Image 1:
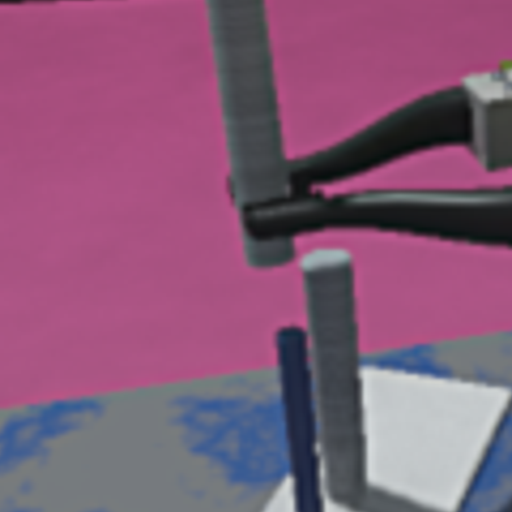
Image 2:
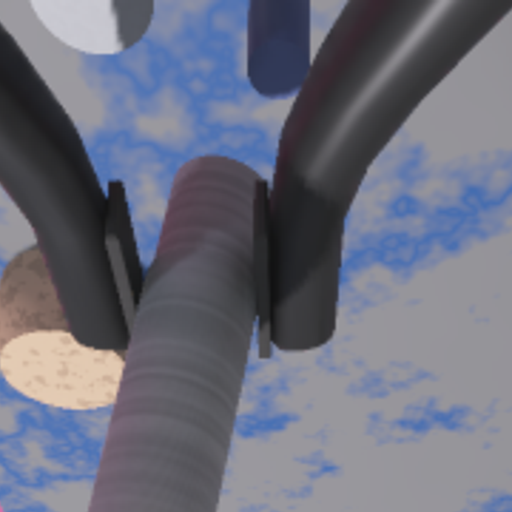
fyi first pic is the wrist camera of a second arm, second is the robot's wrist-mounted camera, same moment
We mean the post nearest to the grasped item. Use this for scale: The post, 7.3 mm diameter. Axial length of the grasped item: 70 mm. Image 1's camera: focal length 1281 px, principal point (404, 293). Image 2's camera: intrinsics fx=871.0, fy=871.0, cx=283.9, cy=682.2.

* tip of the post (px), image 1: (290, 334)
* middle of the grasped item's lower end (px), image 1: (271, 260)
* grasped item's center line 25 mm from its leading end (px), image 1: (256, 152)
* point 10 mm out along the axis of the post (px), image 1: (286, 295)
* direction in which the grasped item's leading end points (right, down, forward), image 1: [0.09, 0.93, 0.35]
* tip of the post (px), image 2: (278, 71)
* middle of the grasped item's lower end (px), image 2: (224, 197)
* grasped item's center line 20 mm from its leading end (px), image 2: (190, 348)
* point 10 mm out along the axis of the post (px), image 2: (278, 139)
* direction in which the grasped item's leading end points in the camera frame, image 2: [0.16, -0.95, 0.27]
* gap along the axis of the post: 16.4 mm
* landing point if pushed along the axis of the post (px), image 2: (226, 84)
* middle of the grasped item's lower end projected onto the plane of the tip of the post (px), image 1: (278, 322)
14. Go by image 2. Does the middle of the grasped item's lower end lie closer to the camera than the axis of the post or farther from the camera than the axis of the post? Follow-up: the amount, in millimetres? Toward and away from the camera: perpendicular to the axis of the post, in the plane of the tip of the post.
1.9 mm farther
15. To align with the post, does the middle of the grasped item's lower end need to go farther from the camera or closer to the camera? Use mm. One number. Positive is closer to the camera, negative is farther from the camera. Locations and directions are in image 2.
1.9
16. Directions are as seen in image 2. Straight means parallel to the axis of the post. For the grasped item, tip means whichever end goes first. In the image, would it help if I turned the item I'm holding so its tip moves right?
No
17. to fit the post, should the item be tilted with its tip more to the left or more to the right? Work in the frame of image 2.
left
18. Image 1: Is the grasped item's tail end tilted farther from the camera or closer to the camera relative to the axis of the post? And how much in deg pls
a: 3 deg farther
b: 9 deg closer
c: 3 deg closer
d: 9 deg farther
d
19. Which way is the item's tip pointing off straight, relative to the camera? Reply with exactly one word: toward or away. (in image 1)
toward
